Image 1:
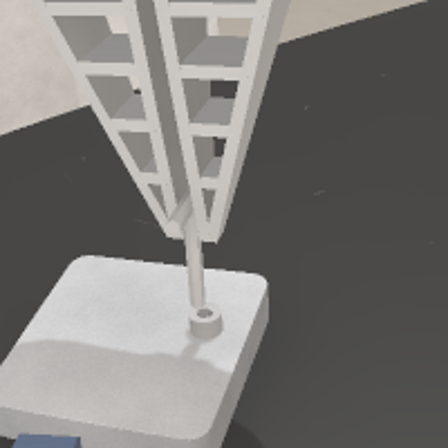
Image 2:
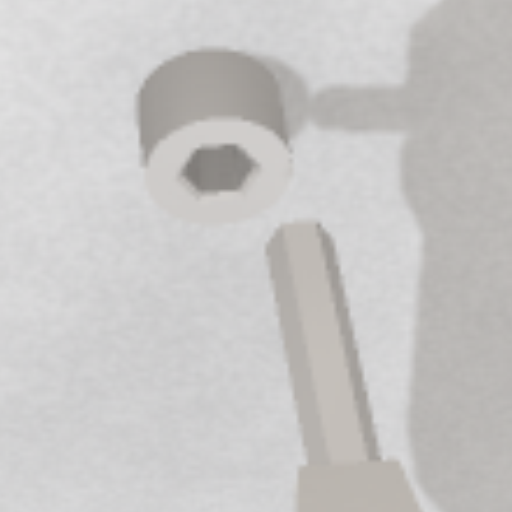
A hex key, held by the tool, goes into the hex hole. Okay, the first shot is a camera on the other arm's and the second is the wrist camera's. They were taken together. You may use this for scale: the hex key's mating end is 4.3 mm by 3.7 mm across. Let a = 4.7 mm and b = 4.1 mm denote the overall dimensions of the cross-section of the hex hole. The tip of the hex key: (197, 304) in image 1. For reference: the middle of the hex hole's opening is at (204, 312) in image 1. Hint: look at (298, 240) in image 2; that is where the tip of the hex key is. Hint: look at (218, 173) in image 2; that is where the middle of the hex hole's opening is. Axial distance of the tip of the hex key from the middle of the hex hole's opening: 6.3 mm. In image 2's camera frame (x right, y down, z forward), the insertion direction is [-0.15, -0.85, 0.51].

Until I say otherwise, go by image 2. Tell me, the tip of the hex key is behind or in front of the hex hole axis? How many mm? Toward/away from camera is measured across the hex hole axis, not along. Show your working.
Image 2: tip at (298, 240), hex hole at (218, 173)
Image 1: tip at (197, 304), hex hole at (204, 312)
Let g be the gap along the axis, d the offset away from image 2's camera, and s the offset to the right in image 2
s ≈ 4.3 mm
In image 2 it looks 4.7 mm out along the axis: 0.72 g + 0.7 d - 0.02 s = 4.7
In image 1 it looks -1.7 mm across the axis (right is positive): -0.95 d - 0.31 s = -1.7
Solving: g = 6.3 mm, d = 0.4 mm
Answer: behind, 0.4 mm
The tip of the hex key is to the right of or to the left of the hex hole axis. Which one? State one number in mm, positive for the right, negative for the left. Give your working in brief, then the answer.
Tip at (298, 240), hex hole at (218, 173)
Gap along the axis ≈ 6.3 mm
Pushed straight in, it lands at (286, 167)
Its miss has a component of 67.8 px to the right
Scale that way ≈ 15.64 px/mm
Offset = 67.8 / 15.64 = 4.3 mm
Answer: 4.3
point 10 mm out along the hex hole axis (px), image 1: (201, 284)
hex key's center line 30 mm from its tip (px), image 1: (191, 215)
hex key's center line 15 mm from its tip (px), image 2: (336, 422)
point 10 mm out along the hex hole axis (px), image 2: (235, 292)
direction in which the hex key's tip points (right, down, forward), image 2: [-0.18, -0.82, 0.55]
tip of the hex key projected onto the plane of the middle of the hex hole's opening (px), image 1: (199, 321)
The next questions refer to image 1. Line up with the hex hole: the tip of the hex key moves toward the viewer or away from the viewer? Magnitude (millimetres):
away, 4.0 mm
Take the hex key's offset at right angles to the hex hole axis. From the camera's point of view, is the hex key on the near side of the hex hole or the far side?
The near side.
